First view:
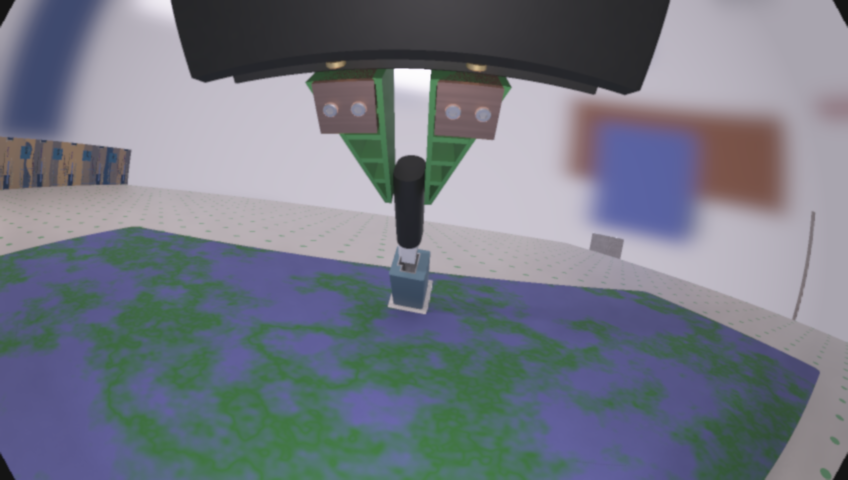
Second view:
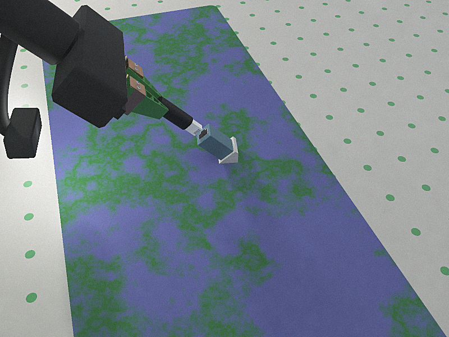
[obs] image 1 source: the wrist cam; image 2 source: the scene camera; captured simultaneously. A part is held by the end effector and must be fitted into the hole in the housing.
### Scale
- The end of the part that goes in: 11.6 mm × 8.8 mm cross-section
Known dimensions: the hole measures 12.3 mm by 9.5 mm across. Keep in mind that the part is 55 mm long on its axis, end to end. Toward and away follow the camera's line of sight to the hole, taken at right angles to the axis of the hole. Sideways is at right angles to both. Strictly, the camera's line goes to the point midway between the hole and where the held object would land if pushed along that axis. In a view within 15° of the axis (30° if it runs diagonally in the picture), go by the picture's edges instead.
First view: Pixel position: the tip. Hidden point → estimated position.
[410, 253]
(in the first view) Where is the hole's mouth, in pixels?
[410, 262]
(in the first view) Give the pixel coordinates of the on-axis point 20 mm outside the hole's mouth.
[409, 238]
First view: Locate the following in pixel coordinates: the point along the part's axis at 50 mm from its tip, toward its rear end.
[409, 178]
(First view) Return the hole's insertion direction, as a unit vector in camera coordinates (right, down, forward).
[-0.03, 0.62, 0.78]
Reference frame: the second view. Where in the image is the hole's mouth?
[203, 134]
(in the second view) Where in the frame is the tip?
[198, 130]
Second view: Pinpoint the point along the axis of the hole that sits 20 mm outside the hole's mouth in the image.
[189, 124]
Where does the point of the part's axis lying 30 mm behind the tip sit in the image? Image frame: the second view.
[176, 116]
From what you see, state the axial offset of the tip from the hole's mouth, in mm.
7.2 mm
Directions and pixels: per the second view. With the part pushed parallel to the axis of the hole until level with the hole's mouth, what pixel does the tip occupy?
[203, 134]
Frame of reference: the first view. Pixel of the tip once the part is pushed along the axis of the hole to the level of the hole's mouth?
[410, 261]
